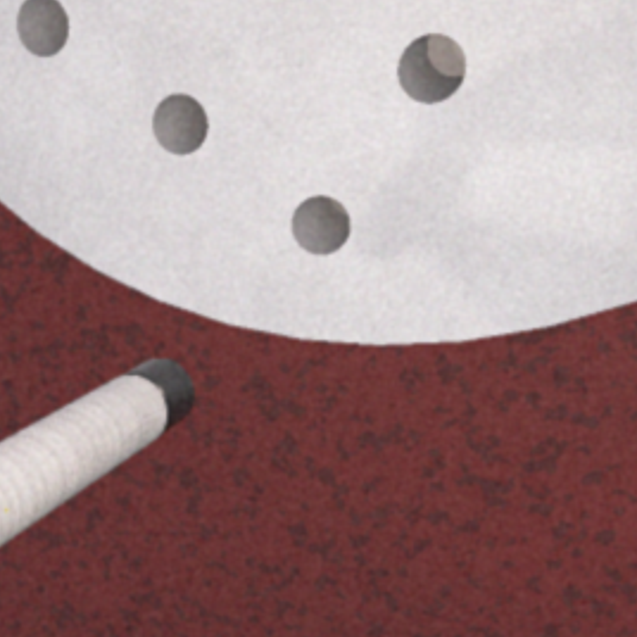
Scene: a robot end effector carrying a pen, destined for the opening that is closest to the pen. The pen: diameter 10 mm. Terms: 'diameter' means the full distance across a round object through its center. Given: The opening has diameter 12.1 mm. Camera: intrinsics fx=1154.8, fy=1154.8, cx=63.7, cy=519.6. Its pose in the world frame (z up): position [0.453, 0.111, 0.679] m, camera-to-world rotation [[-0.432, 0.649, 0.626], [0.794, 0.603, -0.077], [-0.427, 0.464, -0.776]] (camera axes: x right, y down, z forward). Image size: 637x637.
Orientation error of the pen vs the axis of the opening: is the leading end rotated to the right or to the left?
right
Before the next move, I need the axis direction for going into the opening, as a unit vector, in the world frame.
[0.00, 0.00, -1.00]
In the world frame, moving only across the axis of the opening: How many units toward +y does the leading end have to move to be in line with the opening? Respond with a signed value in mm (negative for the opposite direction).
0
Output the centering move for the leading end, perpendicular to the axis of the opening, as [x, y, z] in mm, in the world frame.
[-3.1, 0.2, 0.0]
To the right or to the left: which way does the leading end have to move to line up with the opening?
right
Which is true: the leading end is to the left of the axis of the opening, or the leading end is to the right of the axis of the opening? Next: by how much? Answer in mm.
2 mm left
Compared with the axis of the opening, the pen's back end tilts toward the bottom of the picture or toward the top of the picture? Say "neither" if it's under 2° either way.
up
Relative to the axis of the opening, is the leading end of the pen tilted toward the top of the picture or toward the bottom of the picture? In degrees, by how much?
7° down
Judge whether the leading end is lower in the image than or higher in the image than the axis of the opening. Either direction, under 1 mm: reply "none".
lower
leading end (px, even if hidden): (165, 390)
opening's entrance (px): (320, 225)
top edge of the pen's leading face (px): (168, 364)
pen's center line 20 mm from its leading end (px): (103, 428)
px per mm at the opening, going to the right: 5.0
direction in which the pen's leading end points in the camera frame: [0.48, -0.34, 0.81]
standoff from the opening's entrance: 81 mm
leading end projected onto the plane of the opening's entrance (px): (310, 237)
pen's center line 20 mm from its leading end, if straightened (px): (111, 447)
